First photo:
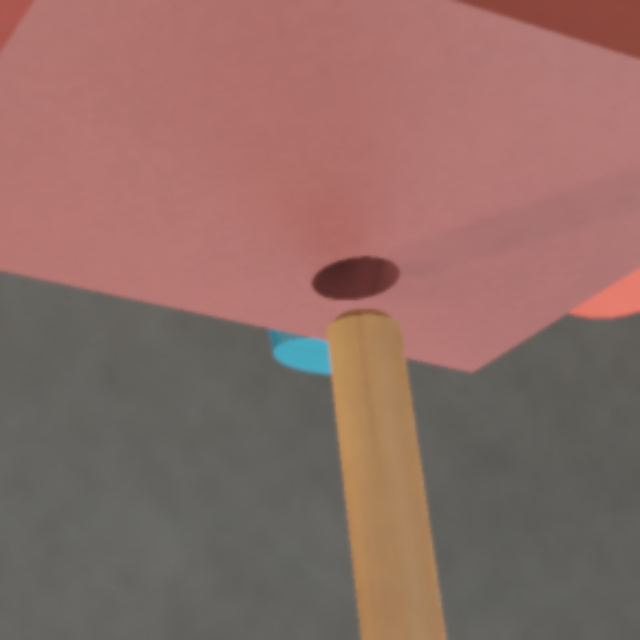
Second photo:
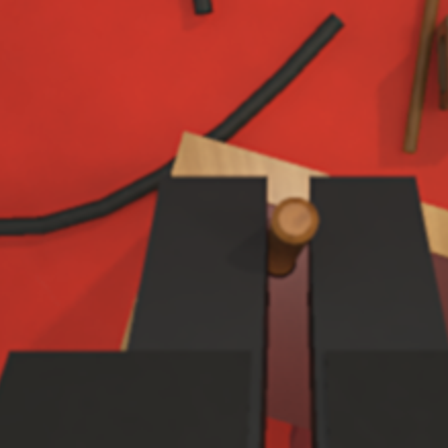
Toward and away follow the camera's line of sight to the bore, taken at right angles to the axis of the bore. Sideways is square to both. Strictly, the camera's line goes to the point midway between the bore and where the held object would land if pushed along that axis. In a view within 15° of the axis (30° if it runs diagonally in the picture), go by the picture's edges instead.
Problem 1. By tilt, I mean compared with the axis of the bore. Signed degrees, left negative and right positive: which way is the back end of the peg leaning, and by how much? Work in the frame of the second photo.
+2°

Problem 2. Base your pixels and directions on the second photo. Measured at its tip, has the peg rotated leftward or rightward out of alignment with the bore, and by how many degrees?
Leftward, 2°

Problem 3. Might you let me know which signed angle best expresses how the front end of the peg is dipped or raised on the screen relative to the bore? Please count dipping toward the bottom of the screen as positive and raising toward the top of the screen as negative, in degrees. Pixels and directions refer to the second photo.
+7°

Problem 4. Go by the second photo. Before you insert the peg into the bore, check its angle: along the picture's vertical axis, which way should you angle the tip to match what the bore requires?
Up
